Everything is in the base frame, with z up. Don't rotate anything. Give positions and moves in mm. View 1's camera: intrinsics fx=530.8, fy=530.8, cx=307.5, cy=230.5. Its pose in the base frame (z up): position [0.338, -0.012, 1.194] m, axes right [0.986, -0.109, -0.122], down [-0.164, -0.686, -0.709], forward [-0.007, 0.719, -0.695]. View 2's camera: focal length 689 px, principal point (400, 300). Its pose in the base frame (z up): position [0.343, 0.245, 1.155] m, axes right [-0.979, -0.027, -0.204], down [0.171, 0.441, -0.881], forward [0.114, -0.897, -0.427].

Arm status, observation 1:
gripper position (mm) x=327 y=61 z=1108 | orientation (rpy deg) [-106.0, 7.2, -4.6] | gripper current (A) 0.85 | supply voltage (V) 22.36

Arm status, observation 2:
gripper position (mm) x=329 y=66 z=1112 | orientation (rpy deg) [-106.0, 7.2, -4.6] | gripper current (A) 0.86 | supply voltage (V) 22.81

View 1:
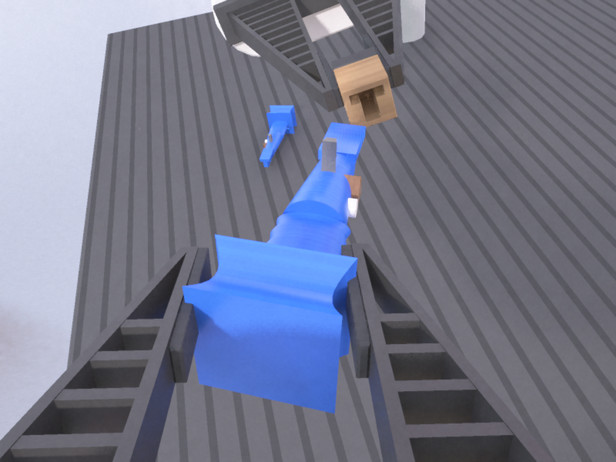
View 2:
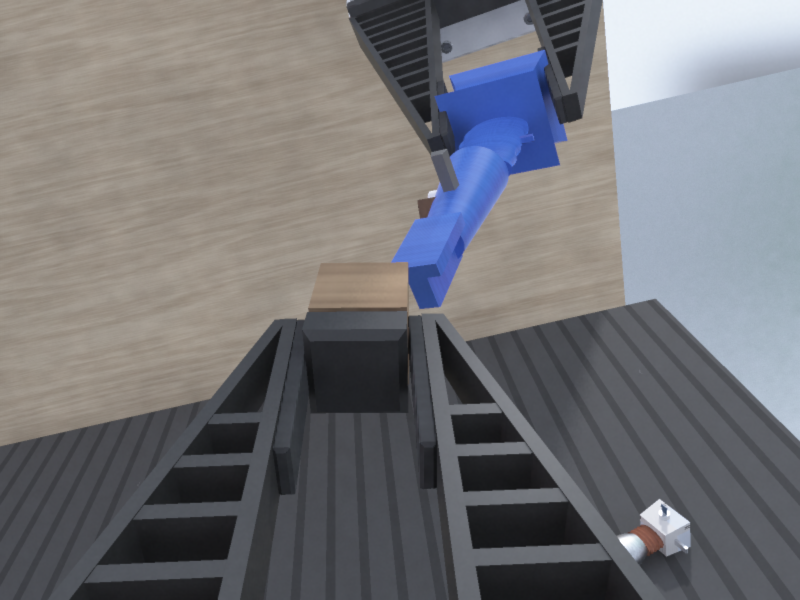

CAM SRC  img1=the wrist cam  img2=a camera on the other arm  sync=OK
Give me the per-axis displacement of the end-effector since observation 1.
x=2 y=5 z=4
